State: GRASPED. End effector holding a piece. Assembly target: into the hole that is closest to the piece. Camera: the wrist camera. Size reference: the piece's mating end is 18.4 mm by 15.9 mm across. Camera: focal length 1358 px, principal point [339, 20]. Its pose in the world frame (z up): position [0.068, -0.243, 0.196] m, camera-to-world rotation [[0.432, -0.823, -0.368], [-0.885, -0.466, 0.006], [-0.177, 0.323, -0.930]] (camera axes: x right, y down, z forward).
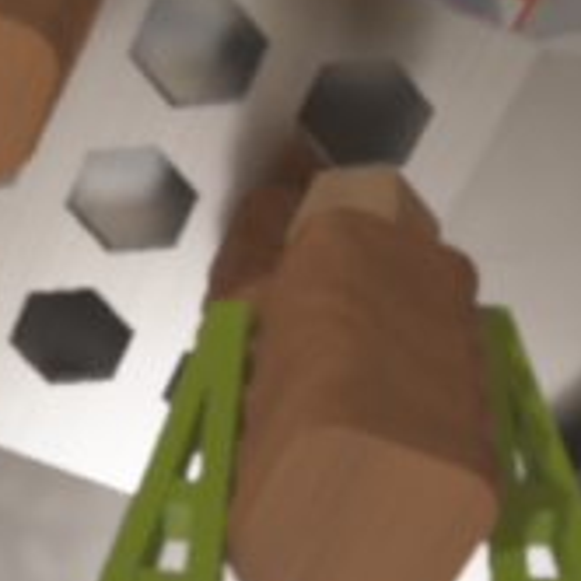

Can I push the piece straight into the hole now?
Yes. It's lined up and straight, so guide it straight in.

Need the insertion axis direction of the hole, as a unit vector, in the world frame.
[-0.01, 0.17, -0.99]

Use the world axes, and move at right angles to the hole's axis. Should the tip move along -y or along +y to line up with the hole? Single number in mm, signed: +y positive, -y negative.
0.1

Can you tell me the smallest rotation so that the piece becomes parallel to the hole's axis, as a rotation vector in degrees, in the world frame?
[0, 0, 0]

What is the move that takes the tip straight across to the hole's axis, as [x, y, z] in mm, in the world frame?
[-0.1, 0.1, 0.0]

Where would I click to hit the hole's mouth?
[363, 116]

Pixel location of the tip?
[363, 223]

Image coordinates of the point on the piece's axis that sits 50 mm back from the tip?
[361, 527]

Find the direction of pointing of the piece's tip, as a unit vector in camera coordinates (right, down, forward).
[0.02, -0.39, 0.92]

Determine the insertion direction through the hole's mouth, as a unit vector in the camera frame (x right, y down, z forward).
[0.02, -0.39, 0.92]

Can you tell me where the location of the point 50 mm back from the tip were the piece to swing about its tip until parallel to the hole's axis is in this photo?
[359, 527]

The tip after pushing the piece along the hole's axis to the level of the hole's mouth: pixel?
[365, 116]
